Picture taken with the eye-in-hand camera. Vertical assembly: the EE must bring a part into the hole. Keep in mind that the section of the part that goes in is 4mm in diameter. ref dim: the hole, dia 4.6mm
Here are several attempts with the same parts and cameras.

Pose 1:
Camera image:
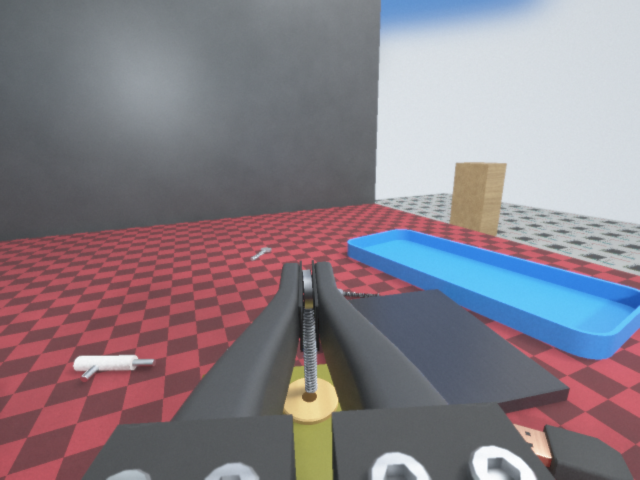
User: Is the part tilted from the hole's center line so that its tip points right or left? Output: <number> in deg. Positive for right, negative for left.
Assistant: 0

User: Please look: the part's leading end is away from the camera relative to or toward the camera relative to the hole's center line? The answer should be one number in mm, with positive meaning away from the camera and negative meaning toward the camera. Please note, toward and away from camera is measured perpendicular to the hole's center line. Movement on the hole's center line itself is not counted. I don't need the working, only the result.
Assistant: 2.8

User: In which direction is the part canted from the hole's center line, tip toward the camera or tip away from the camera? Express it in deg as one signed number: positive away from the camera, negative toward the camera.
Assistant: -2

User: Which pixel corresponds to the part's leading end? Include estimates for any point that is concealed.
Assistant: (311, 389)

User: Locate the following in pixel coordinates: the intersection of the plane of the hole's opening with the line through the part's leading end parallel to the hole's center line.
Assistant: (311, 389)

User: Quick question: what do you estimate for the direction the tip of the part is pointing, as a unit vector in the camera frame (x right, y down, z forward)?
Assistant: [0.02, 0.97, 0.26]

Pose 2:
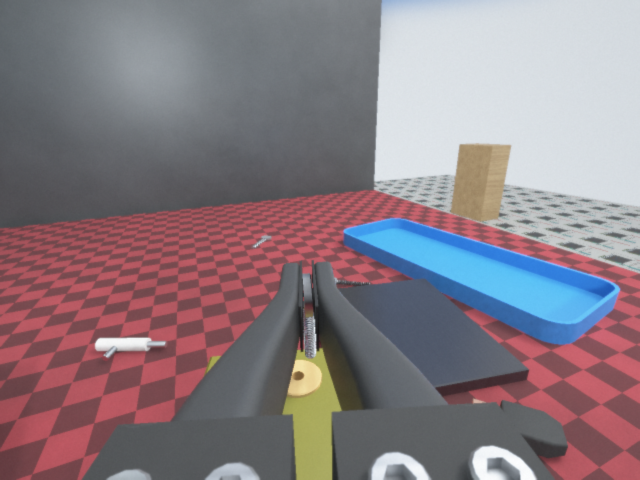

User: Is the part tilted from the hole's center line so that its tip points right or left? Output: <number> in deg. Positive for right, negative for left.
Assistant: 1

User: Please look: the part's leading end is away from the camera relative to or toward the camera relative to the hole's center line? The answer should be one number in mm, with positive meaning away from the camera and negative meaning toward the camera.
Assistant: 0.1

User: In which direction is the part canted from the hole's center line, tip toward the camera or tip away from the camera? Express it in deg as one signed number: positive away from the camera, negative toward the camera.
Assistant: 21

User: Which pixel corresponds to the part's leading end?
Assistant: (310, 354)

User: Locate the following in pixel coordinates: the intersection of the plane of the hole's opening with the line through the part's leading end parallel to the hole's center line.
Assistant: (311, 374)

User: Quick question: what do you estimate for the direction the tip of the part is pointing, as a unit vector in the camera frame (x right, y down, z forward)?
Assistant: [0.00, 0.75, 0.66]

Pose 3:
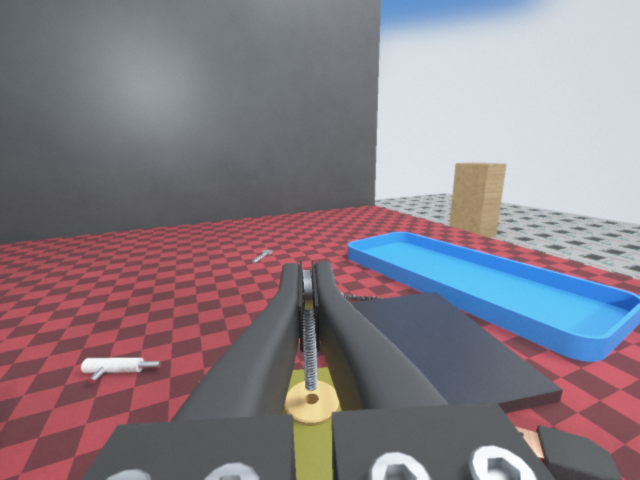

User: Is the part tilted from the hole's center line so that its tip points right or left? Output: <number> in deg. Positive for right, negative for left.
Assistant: 0

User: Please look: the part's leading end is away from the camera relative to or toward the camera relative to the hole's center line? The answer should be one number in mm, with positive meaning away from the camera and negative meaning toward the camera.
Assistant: 0.0

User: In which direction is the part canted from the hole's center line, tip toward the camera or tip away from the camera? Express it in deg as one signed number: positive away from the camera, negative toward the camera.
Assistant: 0

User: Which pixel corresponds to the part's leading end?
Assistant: (311, 387)

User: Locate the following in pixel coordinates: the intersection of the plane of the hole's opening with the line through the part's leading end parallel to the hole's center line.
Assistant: (311, 398)

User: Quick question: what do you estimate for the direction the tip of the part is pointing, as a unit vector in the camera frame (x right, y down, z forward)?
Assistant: [0.02, 0.96, 0.28]

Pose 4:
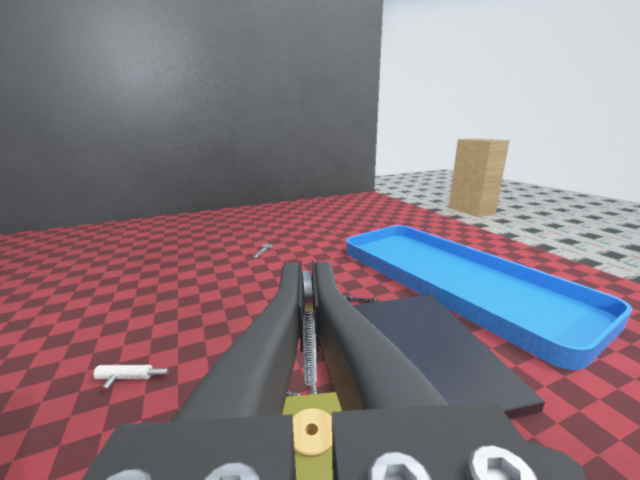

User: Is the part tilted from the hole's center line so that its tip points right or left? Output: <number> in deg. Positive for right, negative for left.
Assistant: 0

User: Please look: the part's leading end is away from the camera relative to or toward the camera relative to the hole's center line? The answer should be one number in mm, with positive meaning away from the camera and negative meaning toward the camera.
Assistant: 0.1

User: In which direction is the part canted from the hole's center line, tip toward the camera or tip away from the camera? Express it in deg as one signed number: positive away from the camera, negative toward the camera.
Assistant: 0

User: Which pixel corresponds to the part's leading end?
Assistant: (310, 381)

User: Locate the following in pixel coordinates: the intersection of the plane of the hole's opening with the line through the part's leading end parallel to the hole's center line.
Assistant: (312, 428)

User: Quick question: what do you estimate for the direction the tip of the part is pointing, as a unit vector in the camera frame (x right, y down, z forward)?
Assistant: [0.01, 0.93, 0.36]

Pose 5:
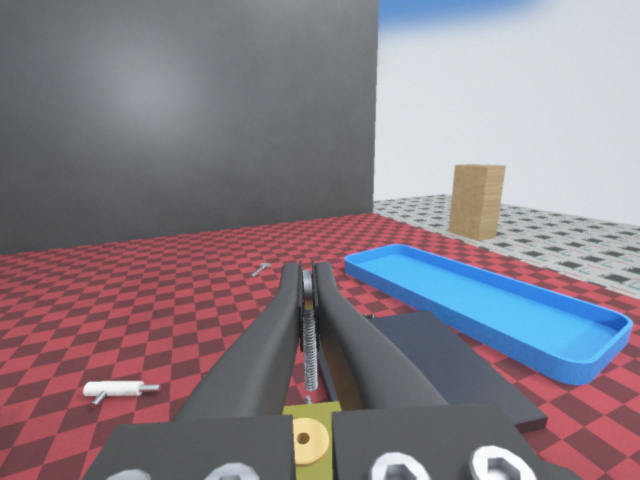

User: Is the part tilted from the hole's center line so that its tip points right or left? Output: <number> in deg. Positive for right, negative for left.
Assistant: 0

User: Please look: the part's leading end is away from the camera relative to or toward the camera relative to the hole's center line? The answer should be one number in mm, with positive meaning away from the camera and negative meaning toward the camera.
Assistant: -1.0

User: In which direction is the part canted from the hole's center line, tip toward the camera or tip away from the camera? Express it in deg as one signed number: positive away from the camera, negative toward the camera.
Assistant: 0

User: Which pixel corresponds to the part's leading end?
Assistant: (311, 387)

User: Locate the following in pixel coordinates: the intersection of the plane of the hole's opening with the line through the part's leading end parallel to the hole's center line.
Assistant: (313, 440)

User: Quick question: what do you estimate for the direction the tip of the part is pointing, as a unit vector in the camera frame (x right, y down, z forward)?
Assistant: [0.02, 0.96, 0.28]

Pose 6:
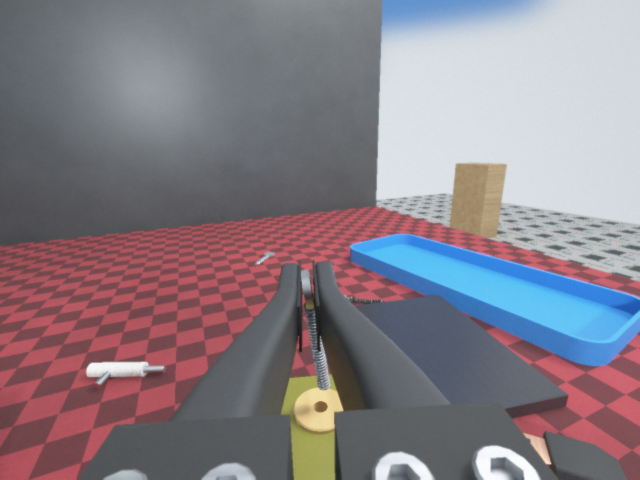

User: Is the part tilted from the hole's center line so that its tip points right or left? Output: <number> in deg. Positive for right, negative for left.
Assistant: 7

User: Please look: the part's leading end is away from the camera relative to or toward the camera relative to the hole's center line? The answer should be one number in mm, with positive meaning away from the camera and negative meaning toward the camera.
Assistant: 0.6

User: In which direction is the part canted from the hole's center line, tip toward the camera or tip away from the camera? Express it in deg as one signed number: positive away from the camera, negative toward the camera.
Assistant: 0

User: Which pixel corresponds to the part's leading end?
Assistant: (324, 386)

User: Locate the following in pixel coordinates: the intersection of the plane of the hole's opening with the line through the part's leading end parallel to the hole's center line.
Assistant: (324, 405)

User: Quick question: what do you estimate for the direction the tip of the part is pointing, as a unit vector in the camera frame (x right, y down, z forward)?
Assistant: [0.14, 0.95, 0.28]

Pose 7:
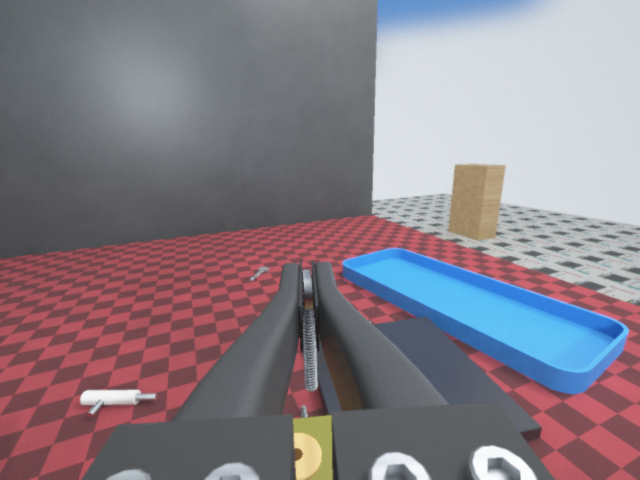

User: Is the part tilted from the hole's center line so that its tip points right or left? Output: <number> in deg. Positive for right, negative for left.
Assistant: 0

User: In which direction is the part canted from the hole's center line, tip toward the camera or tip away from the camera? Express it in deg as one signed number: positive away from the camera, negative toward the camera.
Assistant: 0

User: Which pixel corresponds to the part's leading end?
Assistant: (311, 387)

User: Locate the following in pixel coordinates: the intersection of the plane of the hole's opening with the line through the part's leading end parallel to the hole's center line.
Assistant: (313, 453)

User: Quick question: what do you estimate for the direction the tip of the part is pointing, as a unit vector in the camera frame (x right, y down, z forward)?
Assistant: [0.02, 0.96, 0.28]

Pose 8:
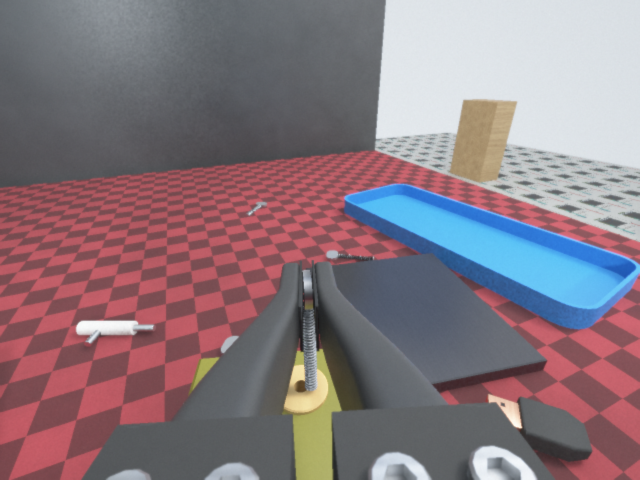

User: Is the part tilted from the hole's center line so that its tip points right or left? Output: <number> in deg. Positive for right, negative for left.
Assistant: 0

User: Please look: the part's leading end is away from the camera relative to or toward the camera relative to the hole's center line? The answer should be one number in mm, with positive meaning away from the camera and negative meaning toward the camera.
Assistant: -1.4

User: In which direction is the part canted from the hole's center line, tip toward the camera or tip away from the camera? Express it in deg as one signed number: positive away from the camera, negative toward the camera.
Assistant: -11

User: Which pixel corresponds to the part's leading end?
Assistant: (311, 387)

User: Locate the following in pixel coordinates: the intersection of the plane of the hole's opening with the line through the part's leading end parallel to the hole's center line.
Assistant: (311, 389)

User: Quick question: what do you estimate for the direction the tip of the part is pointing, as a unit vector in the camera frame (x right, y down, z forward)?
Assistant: [0.02, 0.96, 0.28]
